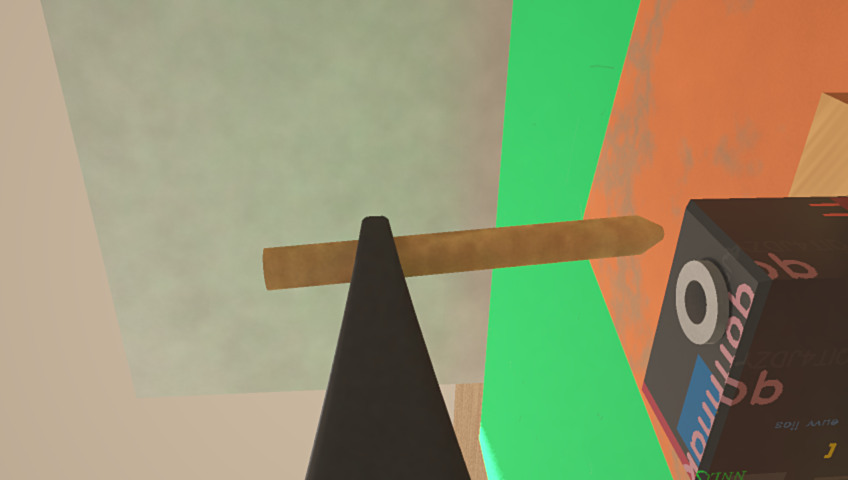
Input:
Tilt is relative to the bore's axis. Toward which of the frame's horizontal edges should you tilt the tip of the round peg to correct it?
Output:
Toward the bottom edge
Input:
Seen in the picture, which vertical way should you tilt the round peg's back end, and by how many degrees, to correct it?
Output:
Up, 4°
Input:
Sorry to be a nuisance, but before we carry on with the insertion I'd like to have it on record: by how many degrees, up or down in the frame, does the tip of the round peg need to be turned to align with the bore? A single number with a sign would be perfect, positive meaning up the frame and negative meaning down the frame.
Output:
-4°
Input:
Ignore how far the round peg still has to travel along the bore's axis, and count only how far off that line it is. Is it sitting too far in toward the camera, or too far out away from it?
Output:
Too far in toward the camera
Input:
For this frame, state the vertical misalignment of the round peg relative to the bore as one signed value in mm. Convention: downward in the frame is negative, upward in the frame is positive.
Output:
+13.7 mm
